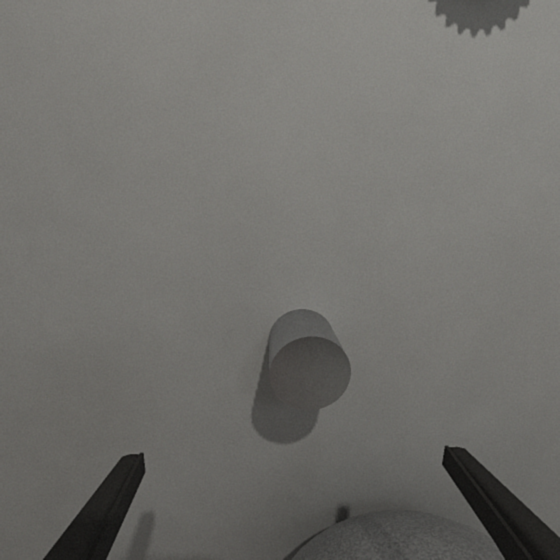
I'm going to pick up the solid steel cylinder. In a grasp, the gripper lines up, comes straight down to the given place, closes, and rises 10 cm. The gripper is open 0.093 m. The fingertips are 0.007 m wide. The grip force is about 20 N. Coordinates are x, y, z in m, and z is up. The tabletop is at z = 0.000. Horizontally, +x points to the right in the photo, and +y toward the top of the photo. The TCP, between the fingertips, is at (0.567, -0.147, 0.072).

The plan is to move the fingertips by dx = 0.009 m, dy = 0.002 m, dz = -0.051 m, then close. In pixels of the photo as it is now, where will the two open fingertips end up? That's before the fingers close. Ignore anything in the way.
(206, 369) and (403, 367)

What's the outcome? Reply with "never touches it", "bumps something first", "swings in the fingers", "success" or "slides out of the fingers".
success

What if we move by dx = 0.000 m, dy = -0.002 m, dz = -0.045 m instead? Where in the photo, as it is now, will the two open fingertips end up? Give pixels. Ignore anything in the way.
(183, 384) and (388, 381)

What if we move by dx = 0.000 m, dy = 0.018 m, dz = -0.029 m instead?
(169, 361) and (407, 358)

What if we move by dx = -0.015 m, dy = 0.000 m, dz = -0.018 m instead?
(121, 422) and (376, 417)
